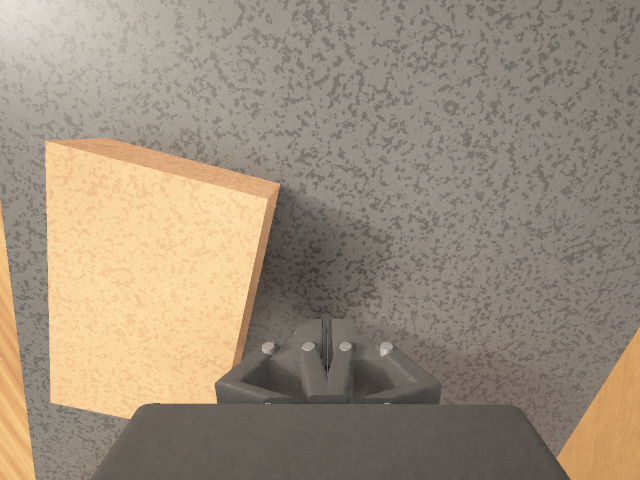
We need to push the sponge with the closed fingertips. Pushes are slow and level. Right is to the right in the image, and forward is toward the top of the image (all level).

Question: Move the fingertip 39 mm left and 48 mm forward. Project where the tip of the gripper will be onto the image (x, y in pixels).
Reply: [230, 236]

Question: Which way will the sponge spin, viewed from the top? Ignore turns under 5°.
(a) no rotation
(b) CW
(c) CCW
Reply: c
